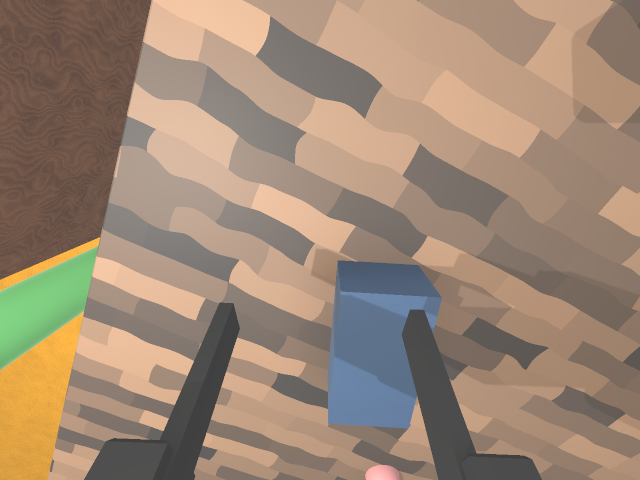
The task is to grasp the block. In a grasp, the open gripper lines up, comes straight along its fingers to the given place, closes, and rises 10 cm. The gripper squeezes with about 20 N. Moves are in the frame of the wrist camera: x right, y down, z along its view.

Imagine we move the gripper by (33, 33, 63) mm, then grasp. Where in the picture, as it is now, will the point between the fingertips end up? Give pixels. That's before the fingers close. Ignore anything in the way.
(368, 338)

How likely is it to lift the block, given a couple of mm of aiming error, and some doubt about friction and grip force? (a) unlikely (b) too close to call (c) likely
c
